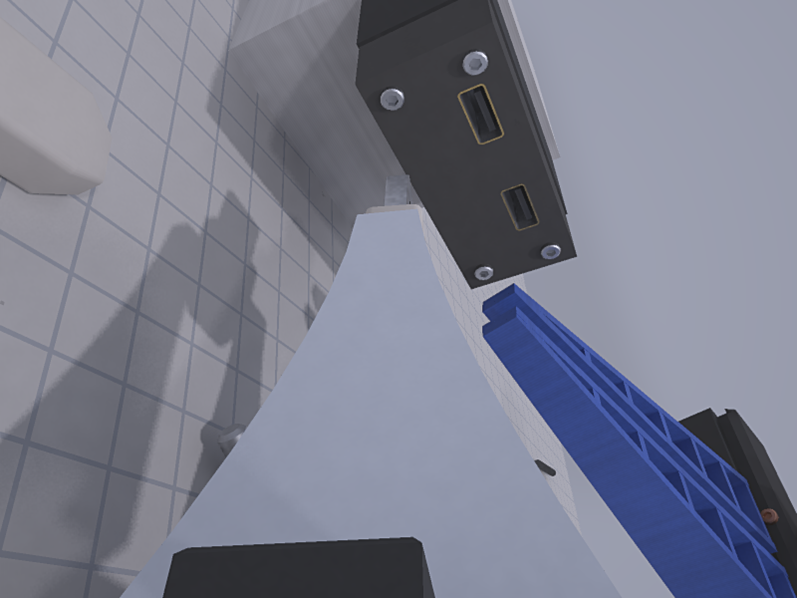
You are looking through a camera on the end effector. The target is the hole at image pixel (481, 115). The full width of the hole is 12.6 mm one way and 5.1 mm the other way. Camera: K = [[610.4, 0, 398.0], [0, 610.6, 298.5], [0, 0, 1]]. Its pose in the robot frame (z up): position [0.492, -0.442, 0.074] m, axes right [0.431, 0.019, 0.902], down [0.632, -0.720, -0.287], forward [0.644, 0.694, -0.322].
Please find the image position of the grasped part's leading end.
[401, 199]

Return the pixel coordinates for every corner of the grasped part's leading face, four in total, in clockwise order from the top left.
[386, 175], [409, 173], [415, 221], [393, 223]

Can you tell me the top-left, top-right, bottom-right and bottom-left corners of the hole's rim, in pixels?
[458, 94], [482, 84], [503, 135], [480, 143]

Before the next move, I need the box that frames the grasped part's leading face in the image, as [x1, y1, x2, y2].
[386, 173, 415, 223]

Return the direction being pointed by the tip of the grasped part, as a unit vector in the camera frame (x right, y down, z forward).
[0.04, -0.73, 0.68]

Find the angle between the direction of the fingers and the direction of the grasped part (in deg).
2.6°

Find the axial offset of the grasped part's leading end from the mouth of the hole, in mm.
14.9 mm

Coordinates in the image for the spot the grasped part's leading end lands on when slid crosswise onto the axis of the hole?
[488, 157]

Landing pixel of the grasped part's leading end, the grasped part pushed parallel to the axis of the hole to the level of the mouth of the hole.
[401, 156]

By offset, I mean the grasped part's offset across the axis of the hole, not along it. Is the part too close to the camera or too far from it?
Too far

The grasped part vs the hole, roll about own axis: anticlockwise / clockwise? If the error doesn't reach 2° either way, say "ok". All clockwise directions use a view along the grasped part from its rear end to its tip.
clockwise

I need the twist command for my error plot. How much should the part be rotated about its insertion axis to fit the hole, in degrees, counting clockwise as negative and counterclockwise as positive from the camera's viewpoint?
18.6°

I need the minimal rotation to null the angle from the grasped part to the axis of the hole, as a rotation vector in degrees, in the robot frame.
[-2, 0, 2]

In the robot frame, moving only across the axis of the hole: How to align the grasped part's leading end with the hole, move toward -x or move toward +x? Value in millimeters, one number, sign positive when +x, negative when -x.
-2.0

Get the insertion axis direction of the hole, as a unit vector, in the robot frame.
[-0.03, 1.00, 0.00]

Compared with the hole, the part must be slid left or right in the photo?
Right

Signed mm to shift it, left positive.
-17.3 mm

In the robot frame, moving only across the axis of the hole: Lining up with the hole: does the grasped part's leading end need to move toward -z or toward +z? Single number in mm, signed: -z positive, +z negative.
-19.0

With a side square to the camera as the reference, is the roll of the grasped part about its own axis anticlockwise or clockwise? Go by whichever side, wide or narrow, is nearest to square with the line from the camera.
anticlockwise
